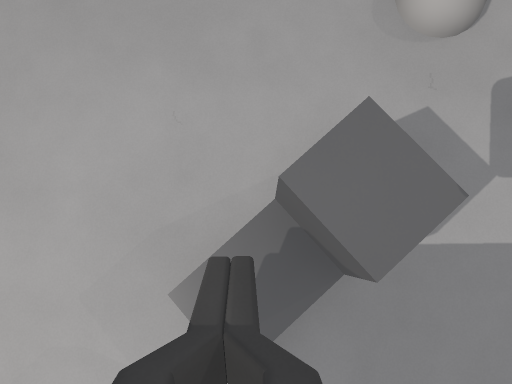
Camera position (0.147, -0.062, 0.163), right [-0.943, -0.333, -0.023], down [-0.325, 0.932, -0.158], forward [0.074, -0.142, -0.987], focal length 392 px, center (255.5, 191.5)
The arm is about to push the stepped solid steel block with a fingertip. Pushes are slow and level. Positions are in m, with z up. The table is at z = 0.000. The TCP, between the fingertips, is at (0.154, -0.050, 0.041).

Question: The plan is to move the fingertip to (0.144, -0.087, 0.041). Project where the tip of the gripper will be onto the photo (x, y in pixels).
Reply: (299, 182)

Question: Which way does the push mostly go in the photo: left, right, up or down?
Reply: up

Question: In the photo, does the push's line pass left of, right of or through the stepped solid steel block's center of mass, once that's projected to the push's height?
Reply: Left of it

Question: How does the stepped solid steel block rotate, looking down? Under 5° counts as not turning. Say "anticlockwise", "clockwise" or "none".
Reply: clockwise

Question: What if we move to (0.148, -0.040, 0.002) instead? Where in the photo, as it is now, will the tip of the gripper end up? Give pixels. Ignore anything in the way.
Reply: (244, 307)

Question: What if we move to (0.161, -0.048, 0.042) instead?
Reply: (207, 284)

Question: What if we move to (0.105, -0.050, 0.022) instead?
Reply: (370, 329)

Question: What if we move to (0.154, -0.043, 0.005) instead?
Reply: (233, 297)
